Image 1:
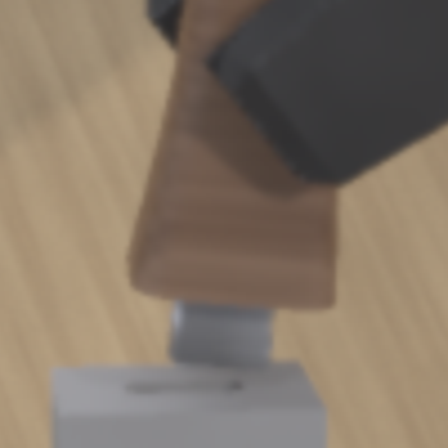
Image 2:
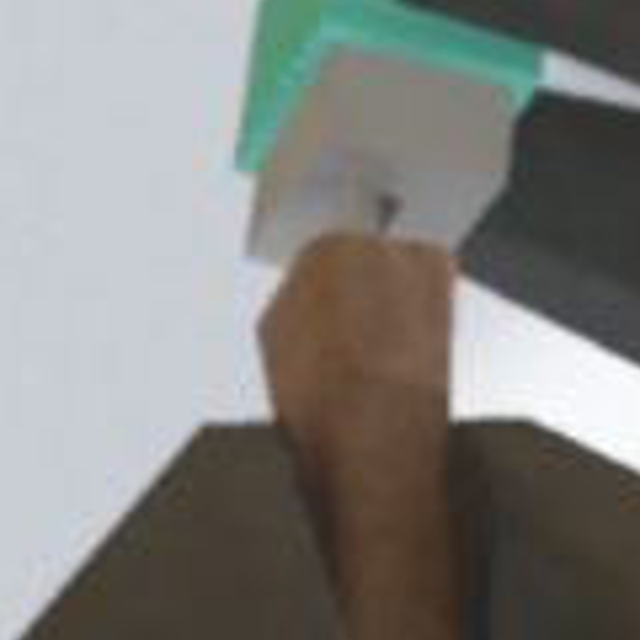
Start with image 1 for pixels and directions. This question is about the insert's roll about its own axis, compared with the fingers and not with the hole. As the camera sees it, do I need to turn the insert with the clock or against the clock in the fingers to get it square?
against
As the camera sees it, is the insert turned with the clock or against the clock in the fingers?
with
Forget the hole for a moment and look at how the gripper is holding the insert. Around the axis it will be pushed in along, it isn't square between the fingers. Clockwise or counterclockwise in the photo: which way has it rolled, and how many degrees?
clockwise, 15 degrees
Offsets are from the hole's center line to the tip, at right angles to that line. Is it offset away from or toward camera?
Away
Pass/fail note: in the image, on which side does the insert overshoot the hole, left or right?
Right
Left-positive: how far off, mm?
-2.6 mm
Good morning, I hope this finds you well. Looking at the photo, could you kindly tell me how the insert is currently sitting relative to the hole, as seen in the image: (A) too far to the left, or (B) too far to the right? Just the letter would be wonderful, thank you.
B
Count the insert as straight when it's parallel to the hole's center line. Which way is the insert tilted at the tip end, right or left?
Left
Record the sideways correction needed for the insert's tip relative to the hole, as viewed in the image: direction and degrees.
Right, 7°
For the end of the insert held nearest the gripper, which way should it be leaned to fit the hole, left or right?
left
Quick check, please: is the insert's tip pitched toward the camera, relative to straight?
No
